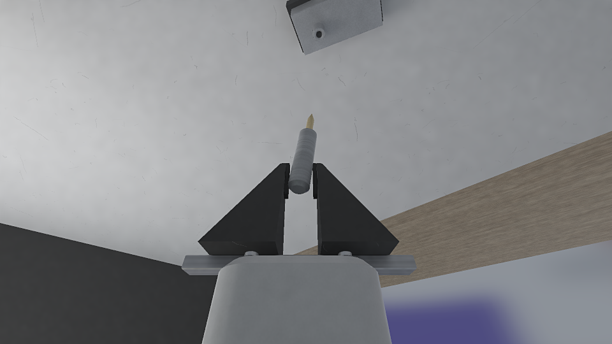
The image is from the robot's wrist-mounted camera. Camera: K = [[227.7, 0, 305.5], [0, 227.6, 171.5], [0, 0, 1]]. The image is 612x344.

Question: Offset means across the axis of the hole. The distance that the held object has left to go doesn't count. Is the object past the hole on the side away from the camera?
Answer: Yes
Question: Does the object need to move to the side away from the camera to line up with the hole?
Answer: No
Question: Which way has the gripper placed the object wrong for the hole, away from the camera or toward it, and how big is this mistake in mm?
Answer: Away from the camera, 24.1 mm.
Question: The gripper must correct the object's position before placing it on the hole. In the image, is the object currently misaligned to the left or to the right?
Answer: To the left
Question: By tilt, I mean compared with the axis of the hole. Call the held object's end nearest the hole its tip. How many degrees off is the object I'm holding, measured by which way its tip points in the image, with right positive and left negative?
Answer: 7°
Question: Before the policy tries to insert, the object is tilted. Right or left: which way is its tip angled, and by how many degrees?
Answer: Right, 7 degrees
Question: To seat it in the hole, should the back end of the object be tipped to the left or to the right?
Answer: right
